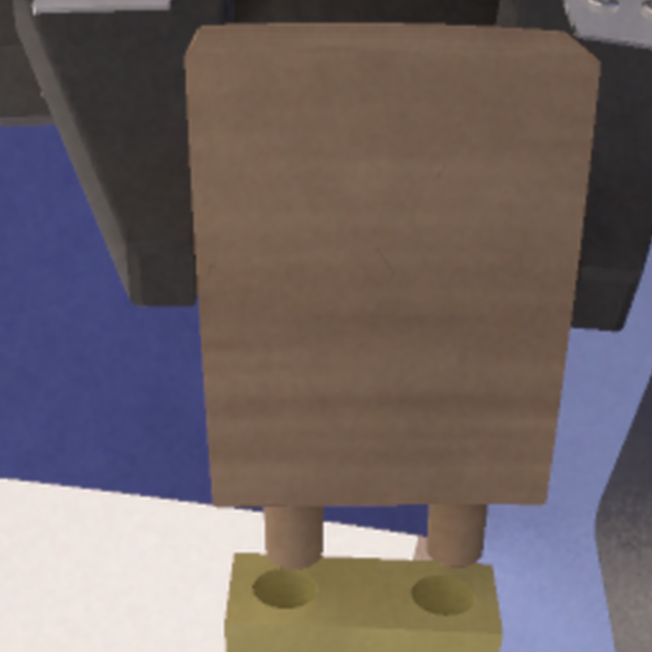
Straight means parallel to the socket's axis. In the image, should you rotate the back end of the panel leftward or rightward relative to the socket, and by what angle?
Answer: Rightward, 2°
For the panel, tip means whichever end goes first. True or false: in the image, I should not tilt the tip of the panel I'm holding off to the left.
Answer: False
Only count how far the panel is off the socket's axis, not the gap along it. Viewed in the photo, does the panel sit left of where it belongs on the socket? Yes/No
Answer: No
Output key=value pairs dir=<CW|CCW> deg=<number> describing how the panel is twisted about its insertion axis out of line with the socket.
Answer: dir=CCW deg=2
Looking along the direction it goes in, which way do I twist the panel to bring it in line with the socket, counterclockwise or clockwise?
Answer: Twist it 2° clockwise.
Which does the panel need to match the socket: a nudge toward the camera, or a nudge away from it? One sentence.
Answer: It needs a nudge toward the camera.
